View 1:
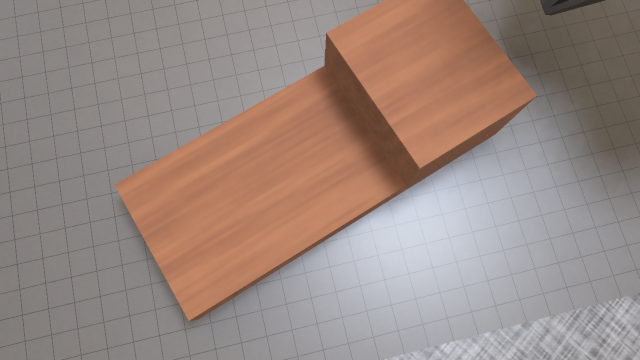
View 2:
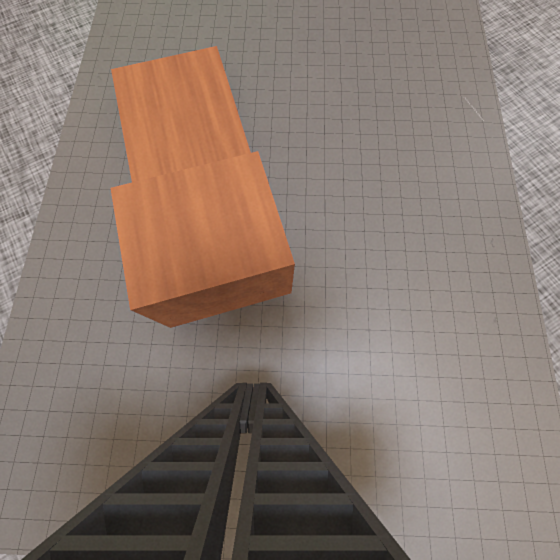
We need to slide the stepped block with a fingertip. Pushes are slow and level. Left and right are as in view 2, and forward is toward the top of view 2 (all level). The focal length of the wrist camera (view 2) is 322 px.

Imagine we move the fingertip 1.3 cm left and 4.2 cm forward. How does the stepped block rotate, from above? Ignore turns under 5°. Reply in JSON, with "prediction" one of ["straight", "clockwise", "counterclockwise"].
{"prediction": "straight"}
